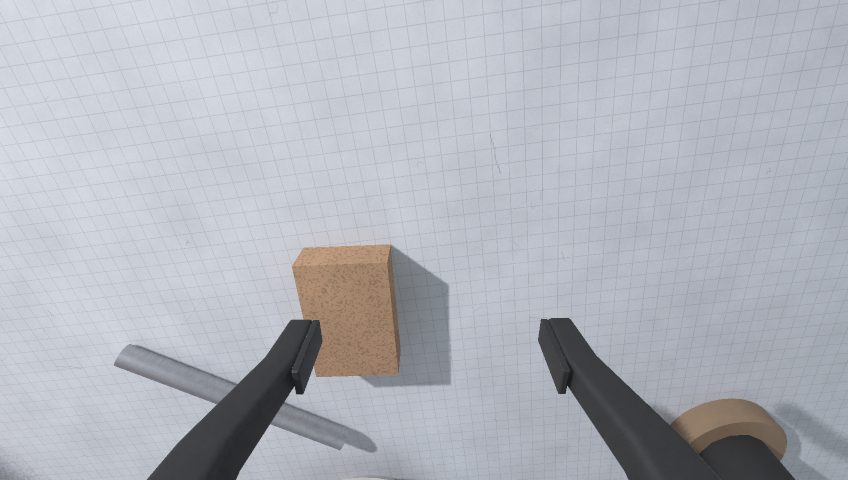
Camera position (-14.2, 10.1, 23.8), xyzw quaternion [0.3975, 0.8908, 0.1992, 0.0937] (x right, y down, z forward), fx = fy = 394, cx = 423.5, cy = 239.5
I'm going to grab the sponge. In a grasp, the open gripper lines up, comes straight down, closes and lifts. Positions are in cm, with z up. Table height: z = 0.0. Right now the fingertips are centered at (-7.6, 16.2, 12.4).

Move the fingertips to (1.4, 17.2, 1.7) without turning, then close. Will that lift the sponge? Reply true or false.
true
